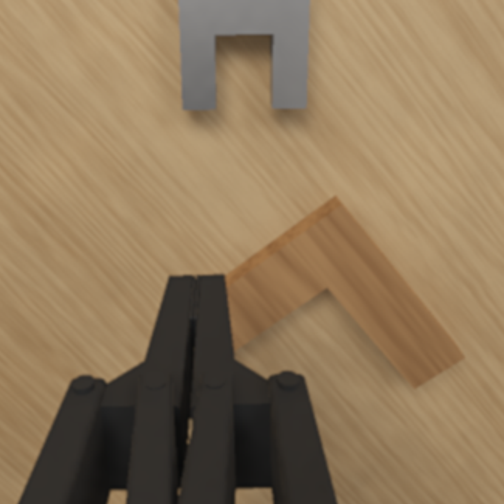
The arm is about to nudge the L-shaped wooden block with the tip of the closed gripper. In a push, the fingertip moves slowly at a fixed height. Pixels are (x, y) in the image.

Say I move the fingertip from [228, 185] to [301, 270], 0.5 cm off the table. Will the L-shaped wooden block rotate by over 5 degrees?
No.
